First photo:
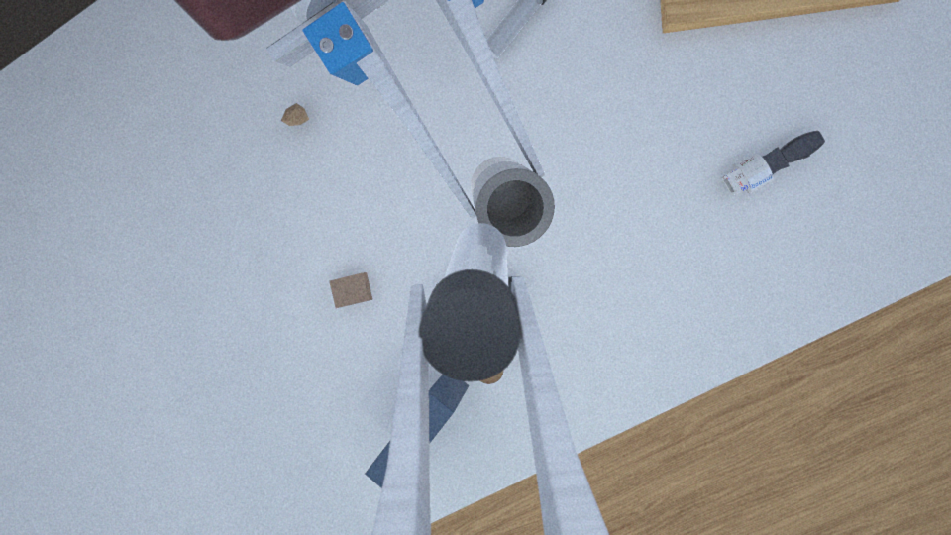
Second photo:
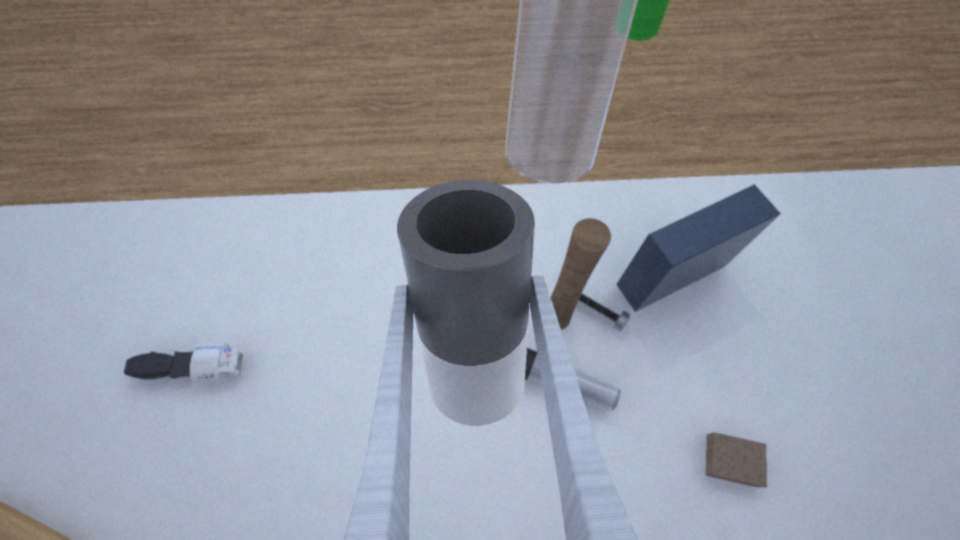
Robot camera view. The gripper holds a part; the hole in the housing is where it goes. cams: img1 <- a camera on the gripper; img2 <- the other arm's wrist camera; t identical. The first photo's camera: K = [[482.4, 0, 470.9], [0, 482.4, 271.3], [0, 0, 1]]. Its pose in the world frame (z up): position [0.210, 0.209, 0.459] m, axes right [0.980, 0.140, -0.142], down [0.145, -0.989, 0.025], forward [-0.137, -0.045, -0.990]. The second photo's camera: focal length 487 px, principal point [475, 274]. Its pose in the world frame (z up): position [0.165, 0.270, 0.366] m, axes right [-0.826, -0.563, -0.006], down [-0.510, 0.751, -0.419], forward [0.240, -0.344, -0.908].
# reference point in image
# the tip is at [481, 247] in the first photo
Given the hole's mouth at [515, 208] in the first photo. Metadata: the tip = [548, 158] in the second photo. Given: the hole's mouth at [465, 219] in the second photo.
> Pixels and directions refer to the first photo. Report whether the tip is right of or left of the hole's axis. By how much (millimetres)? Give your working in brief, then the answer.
Tip at [481, 247], hole at [515, 208]
Gap along the axis ≈ 12.1 mm
Pushed straight in, it lands at [479, 239]
Its miss has a component of 35.5 px left
Scale that way ≈ 2.62 px/mm
Offset = 35.5 / 2.62 = 13.5 mm
Answer: left, 13.5 mm
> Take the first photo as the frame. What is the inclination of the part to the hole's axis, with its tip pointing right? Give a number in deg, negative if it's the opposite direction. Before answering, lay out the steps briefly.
Tip at [481, 247]
50 mm back along its center line: [474, 295]
If it were straight, that would be at [491, 294]
The difference has a component of 16.7 px left
At about 3.82 px/mm, that's 16.7 / 3.82 = 4.4 mm
Its tail end leans asin(4.4 / 50) = 5° that way, so its tip points right
Answer: 5
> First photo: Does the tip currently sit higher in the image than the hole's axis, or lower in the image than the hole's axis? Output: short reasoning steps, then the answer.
Tip at [481, 247], hole at [515, 208]
Gap along the axis ≈ 12.1 mm
Pushed straight in, it lands at [479, 239]
Its miss has a component of 30.2 px down in the image
Scale that way ≈ 2.59 px/mm
Offset = 30.2 / 2.59 = 11.7 mm
Answer: lower
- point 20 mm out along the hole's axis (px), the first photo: [522, 219]
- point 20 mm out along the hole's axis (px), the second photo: [459, 137]
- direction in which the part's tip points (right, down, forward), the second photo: [-0.04, 0.66, 0.75]
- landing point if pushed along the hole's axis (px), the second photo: [544, 205]
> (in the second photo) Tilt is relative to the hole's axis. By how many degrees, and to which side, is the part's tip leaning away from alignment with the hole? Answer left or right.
5 degrees, left
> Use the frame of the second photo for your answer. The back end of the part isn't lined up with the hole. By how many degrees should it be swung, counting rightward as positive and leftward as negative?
-5°
